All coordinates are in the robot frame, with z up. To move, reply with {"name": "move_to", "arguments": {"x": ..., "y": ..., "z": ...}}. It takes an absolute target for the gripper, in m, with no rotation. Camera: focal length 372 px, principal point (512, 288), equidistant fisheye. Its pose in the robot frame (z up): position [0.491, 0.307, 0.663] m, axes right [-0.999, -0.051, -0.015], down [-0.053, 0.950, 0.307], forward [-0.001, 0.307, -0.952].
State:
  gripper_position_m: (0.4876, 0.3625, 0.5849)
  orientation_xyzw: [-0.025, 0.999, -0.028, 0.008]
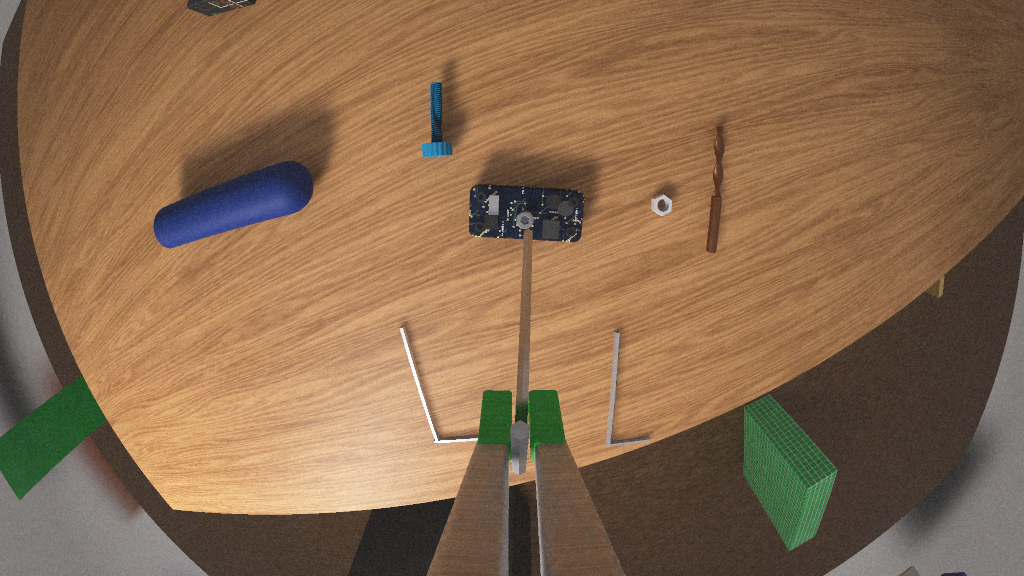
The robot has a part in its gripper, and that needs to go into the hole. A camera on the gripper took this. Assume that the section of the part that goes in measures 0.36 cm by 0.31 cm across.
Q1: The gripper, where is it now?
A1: (0.4876, 0.3625, 0.5849)
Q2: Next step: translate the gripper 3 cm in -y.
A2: {"name": "move_to", "arguments": {"x": 0.4876, "y": 0.3325, "z": 0.5849}}
